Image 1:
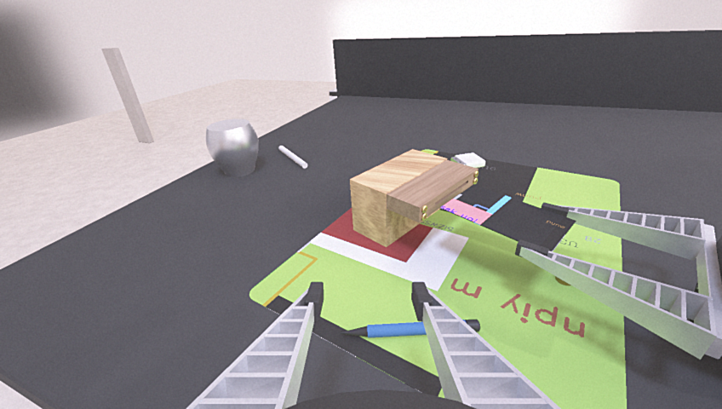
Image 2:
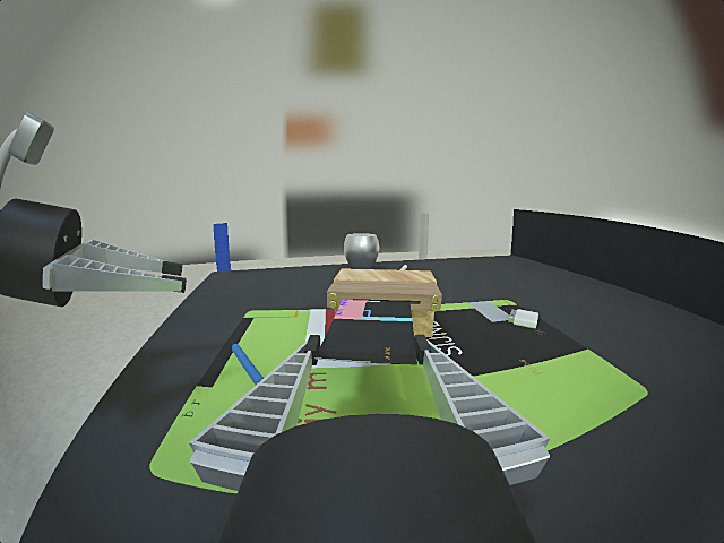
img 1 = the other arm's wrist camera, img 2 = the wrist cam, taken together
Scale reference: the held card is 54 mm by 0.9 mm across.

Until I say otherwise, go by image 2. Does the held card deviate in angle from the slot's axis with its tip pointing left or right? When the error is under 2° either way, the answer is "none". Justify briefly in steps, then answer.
Tip at [376, 301]
50 mm back along its center line: [371, 330]
If it were straight, that would be at [371, 327]
The difference has a component of 0.5 px left
At about 1.58 px/mm, that's 0.5 / 1.58 = 0.3 mm
Its back end leans asin(0.3 / 50) = 0° that way
=> none
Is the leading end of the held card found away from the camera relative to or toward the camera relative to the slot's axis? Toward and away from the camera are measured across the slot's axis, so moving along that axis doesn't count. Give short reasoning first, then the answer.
Image 2: tip at [376, 301], slot at [386, 301]
Image 1: tip at [457, 195], slot at [452, 192]
Let g be the gap along the axis, d the offset away from image 2's camera, and s the offset to the right in image 2
s ≈ -8.5 mm
In image 2 it looks 0.1 mm out along the axis: 0.34 g + 0.94 d + 0.05 s = 0.1
In image 1 it looks 5.2 mm out along the axis: 0.91 g + 0.19 d + 0.38 s = 5.2
Solving: g = 9.9 mm, d = -3.0 mm
=> toward
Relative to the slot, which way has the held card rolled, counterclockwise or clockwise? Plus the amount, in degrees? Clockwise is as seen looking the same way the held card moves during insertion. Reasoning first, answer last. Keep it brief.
Across its tip, its midline runs from [344, 300] to [408, 302]
Matched to the slot, that would run from [344, 300] to [408, 302]
So it's rolled about 0°
=> 0°
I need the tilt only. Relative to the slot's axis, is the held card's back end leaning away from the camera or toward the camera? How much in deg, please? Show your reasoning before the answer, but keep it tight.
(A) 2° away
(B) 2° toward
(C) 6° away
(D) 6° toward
Tip at [376, 301]
50 mm back along its center line: [371, 330]
If it were straight, that would be at [371, 327]
The difference has a component of 2.8 px away from the camera
At about 1.42 px/mm, that's 2.8 / 1.42 = 2.0 mm
Its back end leans asin(2.0 / 50) = 2° that way, so its tip points toward the camera
=> A
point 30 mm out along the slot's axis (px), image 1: [483, 202]
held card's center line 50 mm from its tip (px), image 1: [514, 217]
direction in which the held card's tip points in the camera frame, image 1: [-0.71, -0.36, 0.61]
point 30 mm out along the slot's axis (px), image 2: [385, 315]
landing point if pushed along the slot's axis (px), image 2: [376, 297]
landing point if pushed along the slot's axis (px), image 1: [447, 192]
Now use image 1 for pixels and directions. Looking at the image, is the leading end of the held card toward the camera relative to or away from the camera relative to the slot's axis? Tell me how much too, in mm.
toward, 8.9 mm
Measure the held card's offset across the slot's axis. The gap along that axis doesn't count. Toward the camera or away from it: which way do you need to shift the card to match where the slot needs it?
Away
